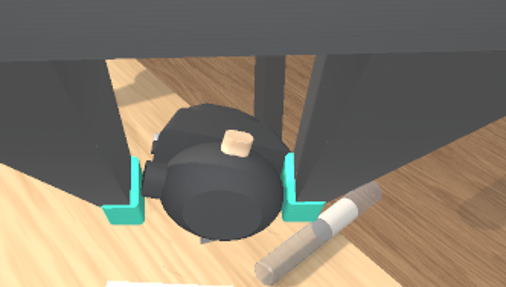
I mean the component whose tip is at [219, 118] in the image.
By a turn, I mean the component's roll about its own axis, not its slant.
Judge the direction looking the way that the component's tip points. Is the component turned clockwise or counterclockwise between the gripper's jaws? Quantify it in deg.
Clockwise, 15 degrees

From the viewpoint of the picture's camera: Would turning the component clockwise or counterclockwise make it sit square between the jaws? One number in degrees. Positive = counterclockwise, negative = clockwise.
15

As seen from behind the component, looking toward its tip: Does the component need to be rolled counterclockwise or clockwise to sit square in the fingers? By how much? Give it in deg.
Counterclockwise, 15 degrees

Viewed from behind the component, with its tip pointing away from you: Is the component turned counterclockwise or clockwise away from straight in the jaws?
Clockwise
